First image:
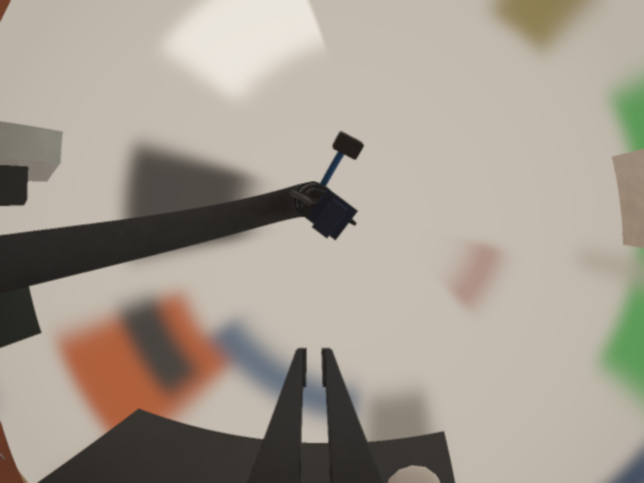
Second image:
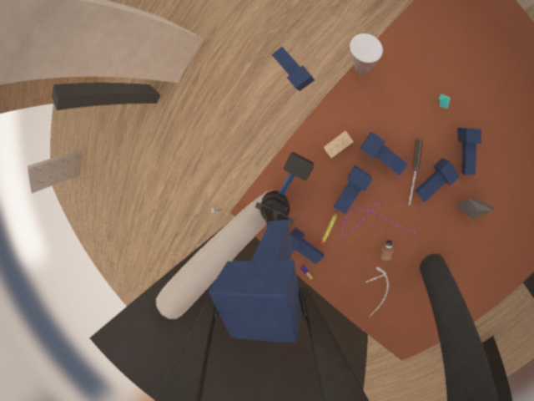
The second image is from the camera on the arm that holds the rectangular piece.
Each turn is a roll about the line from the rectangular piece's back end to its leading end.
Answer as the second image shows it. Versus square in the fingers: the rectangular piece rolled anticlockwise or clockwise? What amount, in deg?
12° anticlockwise
